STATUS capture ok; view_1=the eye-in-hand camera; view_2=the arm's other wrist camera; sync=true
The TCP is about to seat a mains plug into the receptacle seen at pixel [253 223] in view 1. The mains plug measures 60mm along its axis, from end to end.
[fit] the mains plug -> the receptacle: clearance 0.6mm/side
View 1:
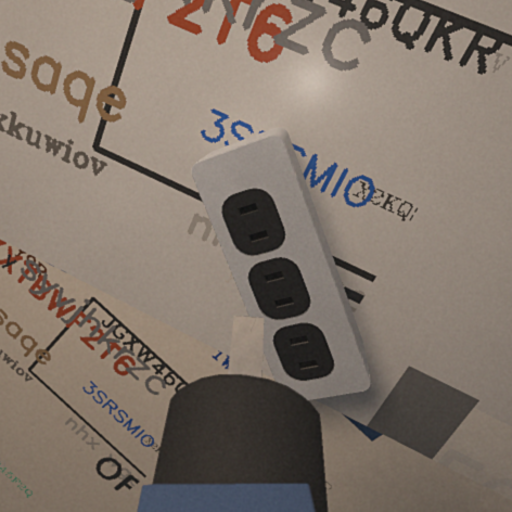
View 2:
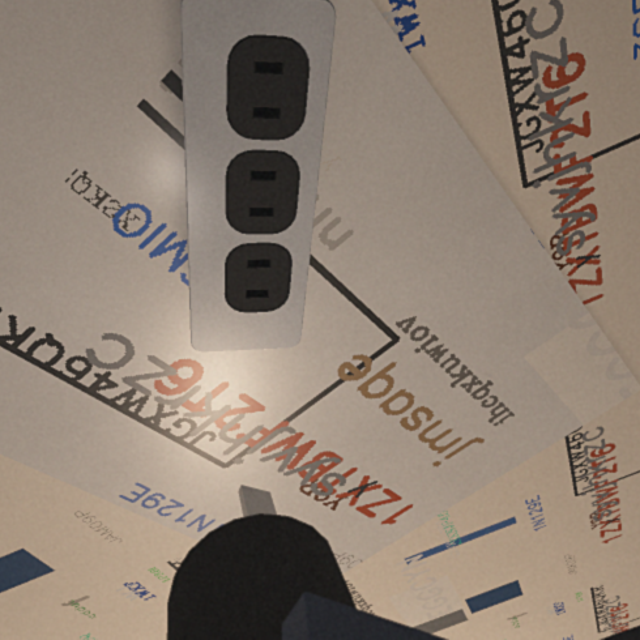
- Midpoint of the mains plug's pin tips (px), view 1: (249, 335)
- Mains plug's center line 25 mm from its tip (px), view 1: (240, 462)
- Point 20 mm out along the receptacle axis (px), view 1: (246, 240)
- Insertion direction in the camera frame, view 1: [0.22, -0.24, 0.94]
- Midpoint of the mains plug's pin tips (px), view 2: (242, 519)
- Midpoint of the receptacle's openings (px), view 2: (258, 279)
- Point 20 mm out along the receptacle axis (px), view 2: (264, 313)
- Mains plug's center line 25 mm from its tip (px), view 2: (263, 631)
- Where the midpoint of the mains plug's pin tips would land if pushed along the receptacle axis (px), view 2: (224, 279)
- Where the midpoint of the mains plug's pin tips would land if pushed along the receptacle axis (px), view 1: (279, 214)
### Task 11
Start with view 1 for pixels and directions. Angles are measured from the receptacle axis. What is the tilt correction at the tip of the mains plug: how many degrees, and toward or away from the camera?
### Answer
19° away from the camera
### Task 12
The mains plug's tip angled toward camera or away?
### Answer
toward
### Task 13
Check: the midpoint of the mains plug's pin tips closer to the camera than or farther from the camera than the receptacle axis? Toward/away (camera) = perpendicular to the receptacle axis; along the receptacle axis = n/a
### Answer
Closer
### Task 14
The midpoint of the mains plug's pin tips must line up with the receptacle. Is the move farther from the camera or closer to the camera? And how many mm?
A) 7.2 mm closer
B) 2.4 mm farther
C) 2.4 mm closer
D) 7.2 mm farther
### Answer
D
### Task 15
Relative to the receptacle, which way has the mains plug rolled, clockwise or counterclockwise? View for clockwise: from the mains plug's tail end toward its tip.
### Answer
Clockwise
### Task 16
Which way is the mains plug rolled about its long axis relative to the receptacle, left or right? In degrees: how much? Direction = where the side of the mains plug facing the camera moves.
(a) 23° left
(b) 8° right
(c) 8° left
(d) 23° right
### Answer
d
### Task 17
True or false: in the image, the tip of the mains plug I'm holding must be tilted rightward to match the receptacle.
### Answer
True
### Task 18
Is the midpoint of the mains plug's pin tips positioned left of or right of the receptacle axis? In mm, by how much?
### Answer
Right, 9.2 mm
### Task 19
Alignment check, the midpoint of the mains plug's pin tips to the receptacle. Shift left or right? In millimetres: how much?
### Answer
Left, 9.2 mm
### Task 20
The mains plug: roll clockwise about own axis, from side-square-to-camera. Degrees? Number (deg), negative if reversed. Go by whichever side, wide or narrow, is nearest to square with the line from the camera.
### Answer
-2
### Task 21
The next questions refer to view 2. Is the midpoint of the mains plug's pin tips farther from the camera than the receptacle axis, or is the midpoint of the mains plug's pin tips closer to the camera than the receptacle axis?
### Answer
Closer
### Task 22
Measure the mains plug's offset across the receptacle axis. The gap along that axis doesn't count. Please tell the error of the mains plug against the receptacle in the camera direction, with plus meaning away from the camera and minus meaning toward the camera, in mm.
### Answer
-1.4 mm
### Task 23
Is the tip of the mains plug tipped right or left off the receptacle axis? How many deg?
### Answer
Left, 6°
